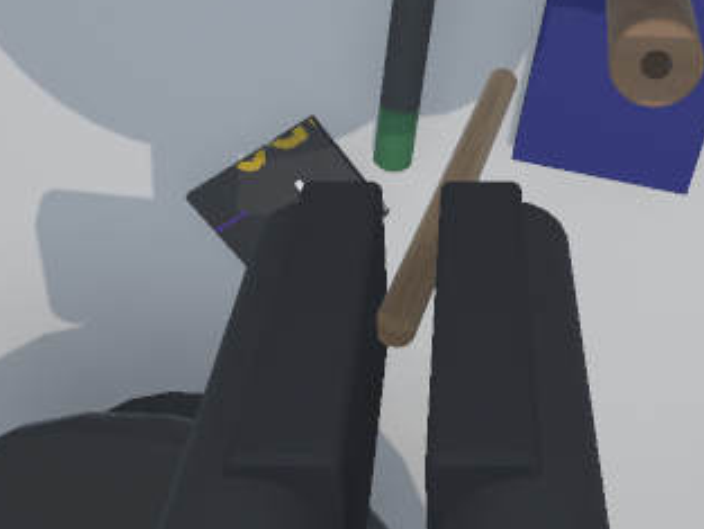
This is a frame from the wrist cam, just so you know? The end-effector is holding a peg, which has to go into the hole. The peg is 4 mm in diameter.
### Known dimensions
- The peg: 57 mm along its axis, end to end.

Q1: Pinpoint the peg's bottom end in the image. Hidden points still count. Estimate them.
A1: x=502, y=82
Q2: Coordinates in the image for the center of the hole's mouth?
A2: x=656, y=64
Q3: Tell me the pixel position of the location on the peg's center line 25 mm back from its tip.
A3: x=464, y=168
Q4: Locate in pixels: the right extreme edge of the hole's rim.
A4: x=672, y=65
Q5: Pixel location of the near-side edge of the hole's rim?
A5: x=657, y=50
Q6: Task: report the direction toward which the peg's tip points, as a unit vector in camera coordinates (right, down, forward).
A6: [0.20, -0.49, 0.85]
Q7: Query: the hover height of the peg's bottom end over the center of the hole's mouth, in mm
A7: 1.7
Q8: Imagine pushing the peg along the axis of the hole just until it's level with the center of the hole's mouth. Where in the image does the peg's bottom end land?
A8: x=503, y=77
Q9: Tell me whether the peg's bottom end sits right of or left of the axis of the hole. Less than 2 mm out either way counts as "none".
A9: Left
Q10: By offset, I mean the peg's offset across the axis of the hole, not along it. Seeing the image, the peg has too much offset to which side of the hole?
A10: The left
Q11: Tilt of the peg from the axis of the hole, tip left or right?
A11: Right
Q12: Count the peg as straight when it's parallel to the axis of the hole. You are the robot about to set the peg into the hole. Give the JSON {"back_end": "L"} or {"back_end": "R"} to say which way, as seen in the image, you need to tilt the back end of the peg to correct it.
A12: {"back_end": "R"}
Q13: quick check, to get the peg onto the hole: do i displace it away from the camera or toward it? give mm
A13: toward the camera, 2.0 mm
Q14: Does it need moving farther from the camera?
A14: No.
